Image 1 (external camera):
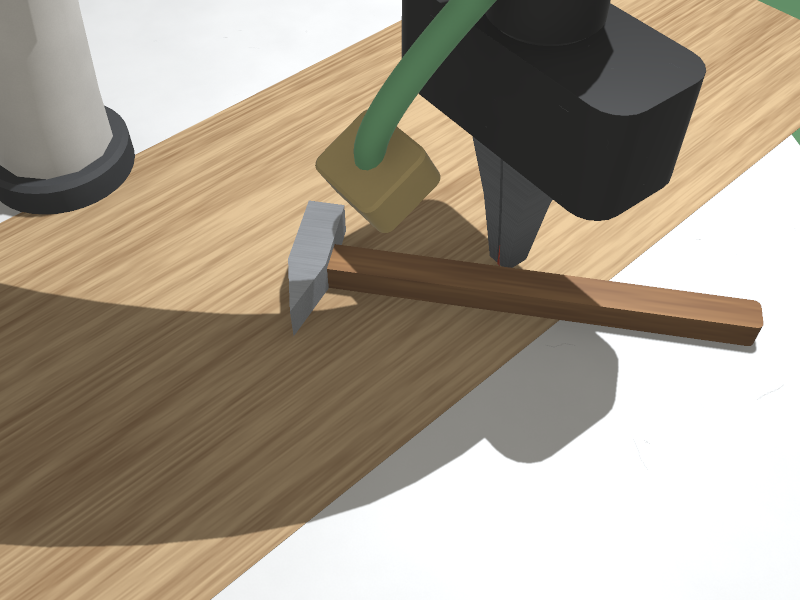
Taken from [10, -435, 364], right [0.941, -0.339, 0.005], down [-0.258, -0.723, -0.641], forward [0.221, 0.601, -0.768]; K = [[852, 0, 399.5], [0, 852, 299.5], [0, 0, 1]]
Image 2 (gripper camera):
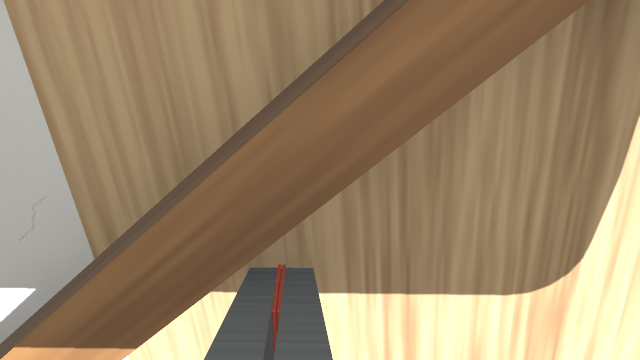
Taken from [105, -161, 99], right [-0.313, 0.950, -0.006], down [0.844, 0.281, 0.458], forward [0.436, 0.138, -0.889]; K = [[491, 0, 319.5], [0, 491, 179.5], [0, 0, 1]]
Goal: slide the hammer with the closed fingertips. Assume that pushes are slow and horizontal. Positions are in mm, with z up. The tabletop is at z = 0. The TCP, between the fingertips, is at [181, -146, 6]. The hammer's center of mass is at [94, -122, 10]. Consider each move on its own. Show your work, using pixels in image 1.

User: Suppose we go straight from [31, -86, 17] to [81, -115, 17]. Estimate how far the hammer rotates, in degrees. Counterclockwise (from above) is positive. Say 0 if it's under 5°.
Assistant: Center of mass: [348, 262]
Path: [224, 237] to [322, 251]
The line of the push goes through the center of mass.
That leaves almost no lever to turn it.
Answer: 0

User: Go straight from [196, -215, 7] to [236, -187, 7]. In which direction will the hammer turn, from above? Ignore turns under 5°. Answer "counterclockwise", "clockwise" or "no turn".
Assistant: Center of mass: [348, 262]
Path: [588, 342] to [628, 284]
Looking along the push, its line passes 135 mm right of the center of mass.
Pushing on the right turns it counterclockwise.
Answer: counterclockwise

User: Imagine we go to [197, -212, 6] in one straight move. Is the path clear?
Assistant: Path of the gripper's tip: [507, 259] to [587, 337]
Height above the table: 6 mm to 6 mm
After 6 mm, a finger hits the hammer at [515, 268].
Answer: No.

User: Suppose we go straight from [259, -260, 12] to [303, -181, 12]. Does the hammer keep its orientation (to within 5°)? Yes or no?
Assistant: Center of mass: [348, 262]
Path: [743, 369] to [729, 241]
Looking along the push, its line passes 212 mm right of the center of mass.
Pushing on the right turns it counterclockwise.
Answer: No

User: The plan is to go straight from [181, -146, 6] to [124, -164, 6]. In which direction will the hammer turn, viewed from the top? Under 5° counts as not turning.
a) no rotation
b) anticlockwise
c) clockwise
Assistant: Center of mass: [348, 262]
Path: [507, 259] to [426, 308]
Looking along the push, its line passes 50 mm left of the center of mass.
Pushing on the left turns it clockwise.
Answer: c

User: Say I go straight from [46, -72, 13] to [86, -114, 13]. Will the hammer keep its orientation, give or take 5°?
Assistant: Center of mass: [348, 262]
Path: [245, 220] to [332, 252]
The line of the push goes through the center of mass.
That leaves almost no lever to turn it.
Answer: Yes

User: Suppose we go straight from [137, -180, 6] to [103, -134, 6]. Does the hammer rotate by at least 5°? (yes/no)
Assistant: Center of mass: [348, 262]
Path: [458, 323] to [371, 278]
The line of the push goes through the center of mass.
The fingertip meets that side 66° from head-on, so it slides along it, and the force ends up right of the center of mass.
That turns it counterclockwise.
Answer: yes

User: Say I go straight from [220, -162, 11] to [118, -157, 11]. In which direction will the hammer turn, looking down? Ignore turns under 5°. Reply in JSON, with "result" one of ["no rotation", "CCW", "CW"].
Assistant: Center of mass: [348, 262]
Path: [583, 254] to [411, 294]
Looking along the push, its line passes 34 mm left of the center of mass.
Pushing on the left turns it clockwise.
Answer: {"result": "CW"}
